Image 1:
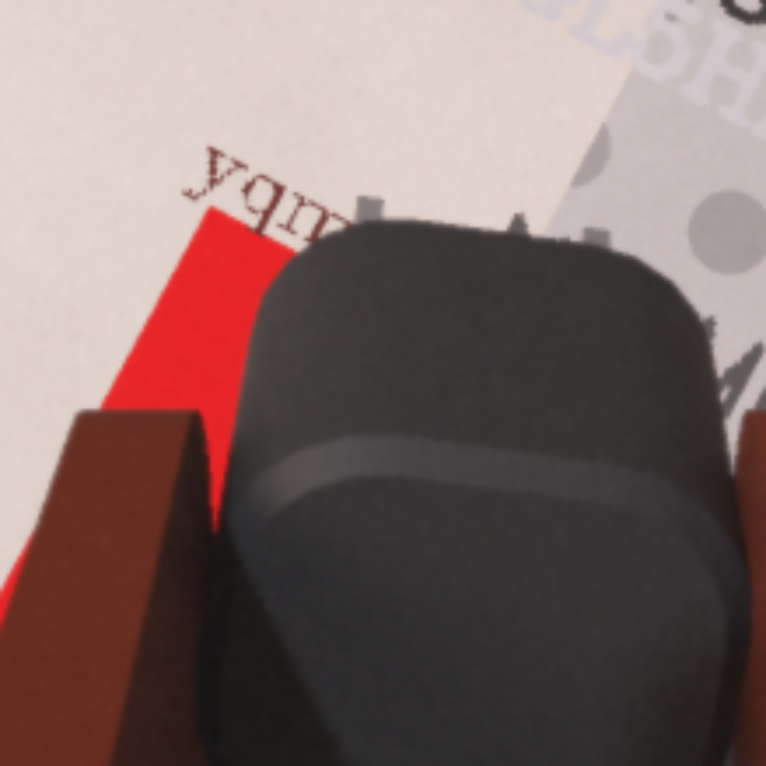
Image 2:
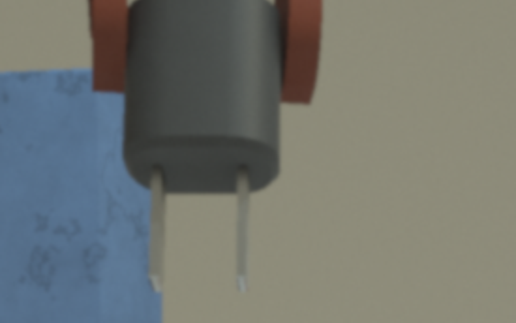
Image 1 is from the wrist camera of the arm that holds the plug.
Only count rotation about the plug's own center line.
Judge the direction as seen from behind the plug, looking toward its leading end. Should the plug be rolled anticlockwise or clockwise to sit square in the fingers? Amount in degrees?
8 deg anticlockwise
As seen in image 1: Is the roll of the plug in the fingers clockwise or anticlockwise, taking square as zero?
clockwise
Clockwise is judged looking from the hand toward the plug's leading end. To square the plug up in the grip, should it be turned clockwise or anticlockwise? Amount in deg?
8 deg anticlockwise
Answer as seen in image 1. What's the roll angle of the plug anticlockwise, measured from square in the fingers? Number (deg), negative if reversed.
-8
